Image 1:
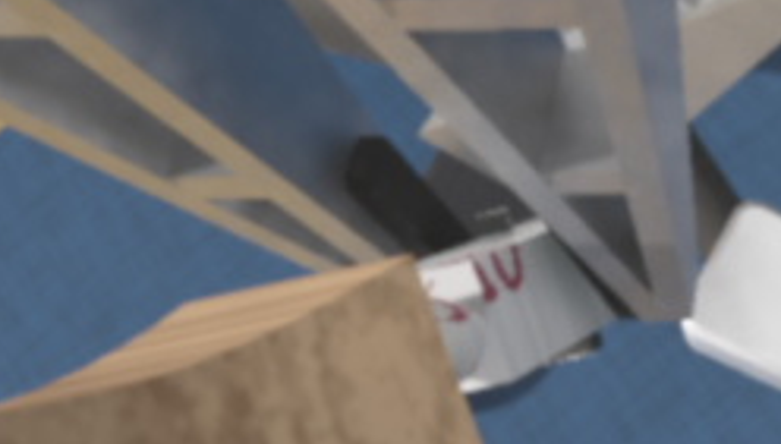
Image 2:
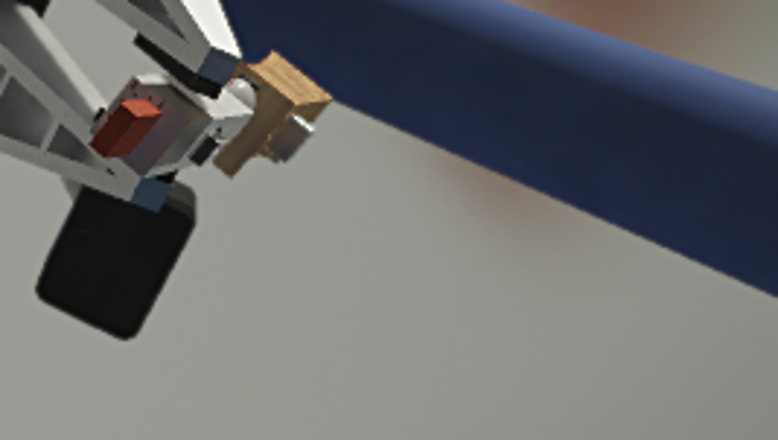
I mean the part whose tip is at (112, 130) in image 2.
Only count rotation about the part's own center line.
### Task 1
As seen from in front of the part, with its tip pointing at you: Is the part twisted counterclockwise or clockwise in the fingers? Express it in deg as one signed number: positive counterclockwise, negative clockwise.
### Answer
-11
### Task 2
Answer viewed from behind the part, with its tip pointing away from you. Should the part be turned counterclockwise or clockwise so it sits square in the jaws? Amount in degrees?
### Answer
clockwise, 11°
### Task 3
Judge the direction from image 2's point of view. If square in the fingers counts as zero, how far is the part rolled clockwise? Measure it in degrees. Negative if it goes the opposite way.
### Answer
11
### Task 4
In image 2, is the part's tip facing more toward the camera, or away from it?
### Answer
toward
